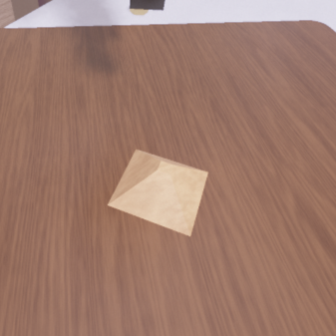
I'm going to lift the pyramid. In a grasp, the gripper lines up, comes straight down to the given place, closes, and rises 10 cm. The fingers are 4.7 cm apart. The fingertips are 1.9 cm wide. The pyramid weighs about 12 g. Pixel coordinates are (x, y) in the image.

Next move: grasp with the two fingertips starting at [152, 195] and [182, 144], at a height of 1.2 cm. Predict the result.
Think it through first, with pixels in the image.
Way in: clear.
The fingers overlap it by 0.8 cm from their tips.
They meet a corner or a slope.
That's too steep for friction to hold.
Answer: It slips out of the fingers as they lift.
